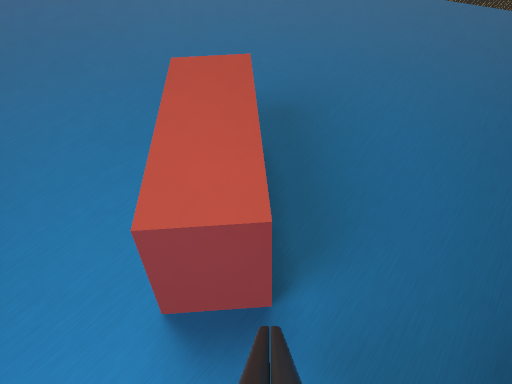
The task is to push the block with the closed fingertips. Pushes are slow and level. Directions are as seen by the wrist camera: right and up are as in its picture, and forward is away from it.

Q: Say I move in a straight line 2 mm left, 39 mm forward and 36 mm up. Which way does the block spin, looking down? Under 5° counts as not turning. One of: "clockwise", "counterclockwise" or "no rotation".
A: counterclockwise

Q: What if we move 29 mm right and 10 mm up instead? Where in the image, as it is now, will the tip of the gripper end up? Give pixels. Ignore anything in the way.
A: (361, 301)

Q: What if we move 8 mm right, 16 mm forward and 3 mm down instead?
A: (291, 325)
